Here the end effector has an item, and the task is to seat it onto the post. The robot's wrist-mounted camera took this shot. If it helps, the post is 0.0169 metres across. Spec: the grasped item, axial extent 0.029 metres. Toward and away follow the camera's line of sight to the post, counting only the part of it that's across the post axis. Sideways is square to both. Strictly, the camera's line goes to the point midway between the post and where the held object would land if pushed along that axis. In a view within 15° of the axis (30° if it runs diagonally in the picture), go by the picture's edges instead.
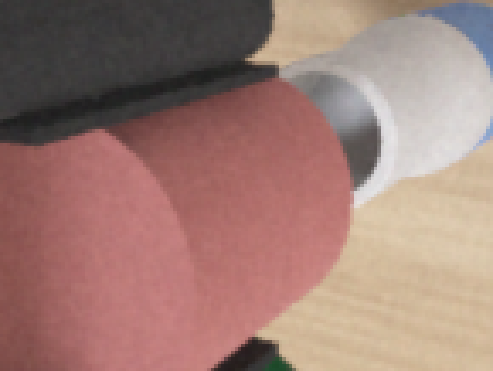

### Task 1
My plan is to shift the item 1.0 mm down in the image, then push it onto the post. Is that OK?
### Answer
Not yet. That move goes the wrong way. Move the item 1.0 mm up in the image. Then push it straight on.
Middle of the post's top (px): (320, 134)
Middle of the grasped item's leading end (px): (237, 184)
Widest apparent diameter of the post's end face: 158 px
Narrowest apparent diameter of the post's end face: 140 px
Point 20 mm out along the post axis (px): (238, 171)
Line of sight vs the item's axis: 30°
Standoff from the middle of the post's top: 20.3 mm
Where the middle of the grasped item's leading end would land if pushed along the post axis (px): (320, 145)
